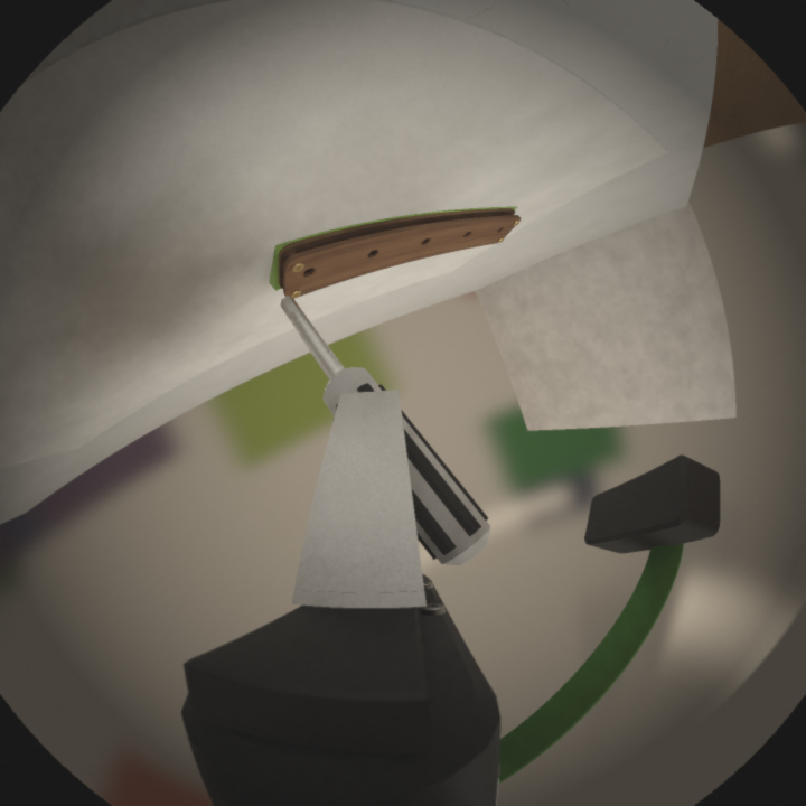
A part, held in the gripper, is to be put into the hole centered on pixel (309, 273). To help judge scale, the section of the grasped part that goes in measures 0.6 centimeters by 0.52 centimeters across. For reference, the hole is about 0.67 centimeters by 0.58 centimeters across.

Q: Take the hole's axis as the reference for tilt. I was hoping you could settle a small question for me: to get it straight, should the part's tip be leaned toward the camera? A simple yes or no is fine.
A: Yes
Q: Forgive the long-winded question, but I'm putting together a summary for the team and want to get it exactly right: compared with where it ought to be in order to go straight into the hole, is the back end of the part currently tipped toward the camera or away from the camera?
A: Toward
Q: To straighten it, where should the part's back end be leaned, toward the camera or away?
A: It should be leaned away from the camera.
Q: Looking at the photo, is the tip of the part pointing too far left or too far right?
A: It's pointing too far left.
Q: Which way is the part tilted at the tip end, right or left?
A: Left
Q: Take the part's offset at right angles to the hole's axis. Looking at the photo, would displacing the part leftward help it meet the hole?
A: No
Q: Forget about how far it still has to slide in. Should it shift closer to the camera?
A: No
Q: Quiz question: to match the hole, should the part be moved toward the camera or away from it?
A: Away from it
